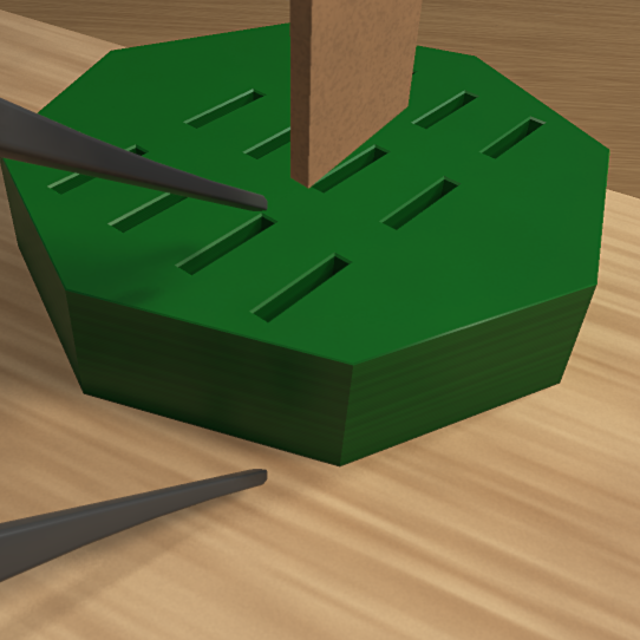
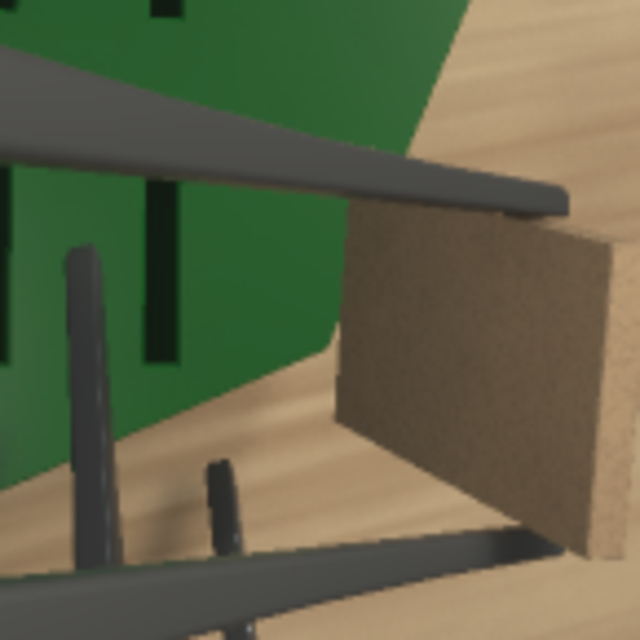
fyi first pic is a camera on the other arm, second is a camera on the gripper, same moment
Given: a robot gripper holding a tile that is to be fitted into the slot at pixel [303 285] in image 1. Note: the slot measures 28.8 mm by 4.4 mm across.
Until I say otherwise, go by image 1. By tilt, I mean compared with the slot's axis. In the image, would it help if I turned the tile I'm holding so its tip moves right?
No
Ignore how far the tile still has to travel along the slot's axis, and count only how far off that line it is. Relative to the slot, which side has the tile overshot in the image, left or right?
Right
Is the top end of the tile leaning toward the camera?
Yes
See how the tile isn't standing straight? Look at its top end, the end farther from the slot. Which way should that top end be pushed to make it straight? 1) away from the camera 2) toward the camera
1
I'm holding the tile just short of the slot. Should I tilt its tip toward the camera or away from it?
Toward the camera.
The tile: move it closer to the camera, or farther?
Farther
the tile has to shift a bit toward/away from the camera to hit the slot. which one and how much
away, 14.0 mm
